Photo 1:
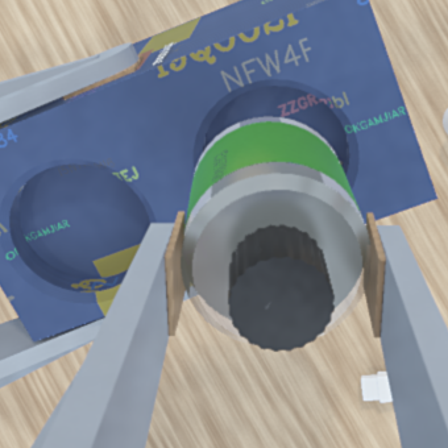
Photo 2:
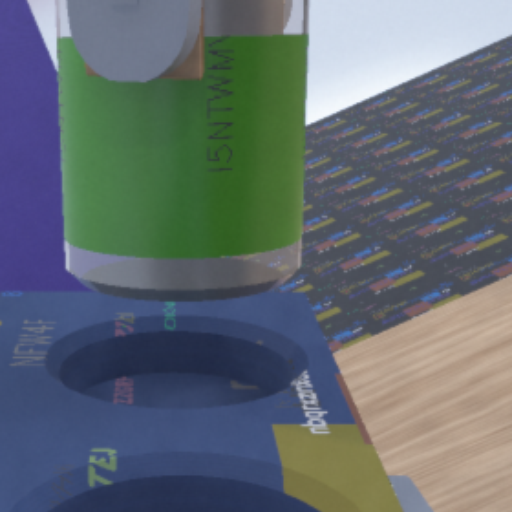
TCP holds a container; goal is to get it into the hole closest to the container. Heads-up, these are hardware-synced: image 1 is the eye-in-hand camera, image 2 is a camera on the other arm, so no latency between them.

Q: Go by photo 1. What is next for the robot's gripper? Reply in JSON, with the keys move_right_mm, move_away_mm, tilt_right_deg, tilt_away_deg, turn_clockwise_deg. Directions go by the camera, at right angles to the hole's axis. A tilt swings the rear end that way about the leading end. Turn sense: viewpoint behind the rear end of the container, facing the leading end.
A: {"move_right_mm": 1.6, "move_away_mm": -1.5, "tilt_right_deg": -3, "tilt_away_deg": 2, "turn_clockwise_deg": 0}
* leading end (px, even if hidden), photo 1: (268, 187)
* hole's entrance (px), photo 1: (276, 160)
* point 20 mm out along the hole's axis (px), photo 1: (275, 194)
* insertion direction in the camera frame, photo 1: [0.00, -0.37, 0.93]
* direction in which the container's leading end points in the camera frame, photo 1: [-0.05, -0.34, 0.94]
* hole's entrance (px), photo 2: (176, 356)
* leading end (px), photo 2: (182, 276)
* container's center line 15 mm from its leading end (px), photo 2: (182, 165)
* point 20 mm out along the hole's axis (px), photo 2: (177, 218)
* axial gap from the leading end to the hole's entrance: 12 mm
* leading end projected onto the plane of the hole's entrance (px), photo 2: (181, 361)
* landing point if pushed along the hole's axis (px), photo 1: (269, 166)
